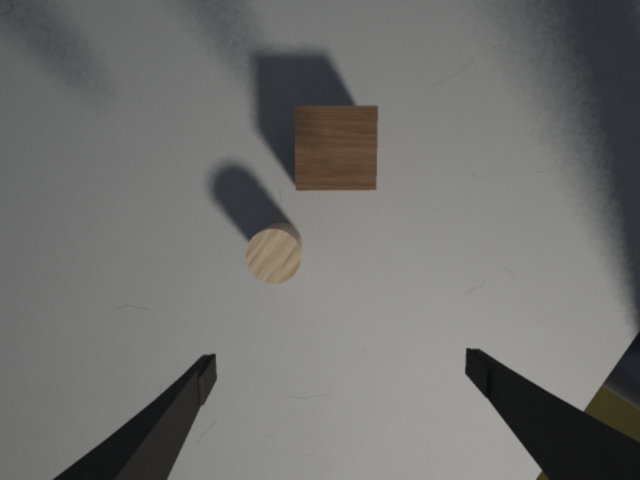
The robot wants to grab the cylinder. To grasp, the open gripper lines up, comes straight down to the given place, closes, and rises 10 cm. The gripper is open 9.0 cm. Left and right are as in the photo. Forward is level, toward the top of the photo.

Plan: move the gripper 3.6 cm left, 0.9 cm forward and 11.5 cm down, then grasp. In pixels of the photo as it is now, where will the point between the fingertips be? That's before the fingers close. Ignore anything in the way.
(274, 272)

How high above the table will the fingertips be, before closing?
3.0 cm

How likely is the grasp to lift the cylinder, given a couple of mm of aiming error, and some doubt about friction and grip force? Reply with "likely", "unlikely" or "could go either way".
could go either way

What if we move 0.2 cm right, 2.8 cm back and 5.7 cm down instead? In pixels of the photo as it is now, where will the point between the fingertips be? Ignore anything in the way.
(336, 363)

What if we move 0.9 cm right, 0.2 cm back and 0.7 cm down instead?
(364, 360)

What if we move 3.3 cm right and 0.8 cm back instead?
(430, 382)

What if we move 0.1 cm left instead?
(339, 363)
